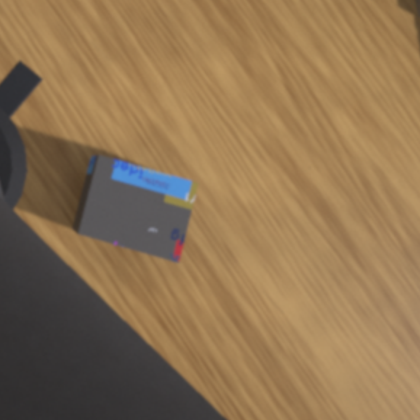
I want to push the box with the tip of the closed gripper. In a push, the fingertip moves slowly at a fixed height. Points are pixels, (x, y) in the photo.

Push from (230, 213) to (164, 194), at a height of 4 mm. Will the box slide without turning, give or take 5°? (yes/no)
no
